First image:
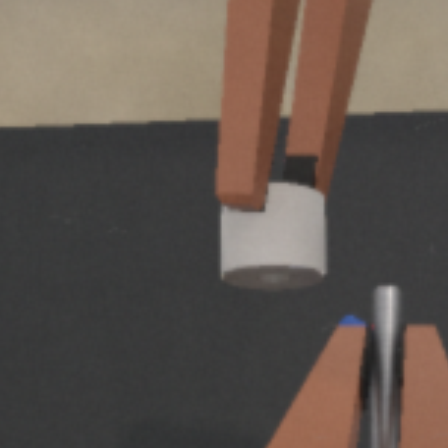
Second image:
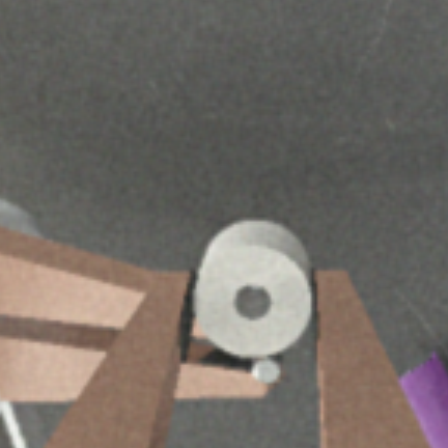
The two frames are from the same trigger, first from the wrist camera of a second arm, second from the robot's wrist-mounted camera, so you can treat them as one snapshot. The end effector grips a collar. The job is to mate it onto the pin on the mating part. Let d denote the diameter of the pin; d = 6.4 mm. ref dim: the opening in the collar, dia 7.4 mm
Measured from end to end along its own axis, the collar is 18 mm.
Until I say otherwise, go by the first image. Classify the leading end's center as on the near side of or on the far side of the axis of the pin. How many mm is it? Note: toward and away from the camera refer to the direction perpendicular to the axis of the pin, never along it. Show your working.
The first image: leading end at (273, 278), pin at (387, 289)
The second image: leading end at (256, 271), pin at (268, 372)
Let g be the gap along the axis, d the offset away from the first image's camera, and s the offset to the right in the first image
s ≈ -24.9 mm
In the first image it looks 2.2 mm out along the axis: 0.95 g - 0.32 d - 0.02 s = 2.2
In the second image it looks 1.5 mm across the axis (right is positive): 0.98 d + 0.21 s = 1.5
Solving: g = 4.1 mm, d = 6.9 mm
=> 6.9 mm to the far side
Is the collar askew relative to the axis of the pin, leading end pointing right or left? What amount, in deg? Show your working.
Leading end at (273, 278)
10 mm back along its center line: (273, 235)
If it were straight, that would be at (276, 236)
The difference has a component of 2.5 px left
At about 4.51 px/mm, that's 2.5 / 4.51 = 0.6 mm
Its tail end leans asin(0.6 / 10) = 3° that way, so its leading end points right
=> 3° right
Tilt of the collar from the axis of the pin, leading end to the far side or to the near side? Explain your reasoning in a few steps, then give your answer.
Leading end at (273, 278)
10 mm back along its center line: (273, 235)
If it were straight, that would be at (276, 236)
The difference has a component of 1.7 px to the near side
At about 1.71 px/mm, that's 1.7 / 1.71 = 1.0 mm
Its tail end leans asin(1.0 / 10) = 6° that way, so its leading end points to the far side
=> Far side
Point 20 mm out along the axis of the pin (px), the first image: (389, 205)
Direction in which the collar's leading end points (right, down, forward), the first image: [0.05, 0.96, -0.26]
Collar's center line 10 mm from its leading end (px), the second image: (254, 287)
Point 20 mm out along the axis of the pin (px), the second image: (276, 416)
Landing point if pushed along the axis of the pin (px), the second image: (255, 264)
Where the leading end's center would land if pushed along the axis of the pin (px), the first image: (272, 295)
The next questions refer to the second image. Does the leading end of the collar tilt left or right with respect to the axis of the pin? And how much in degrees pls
6° right
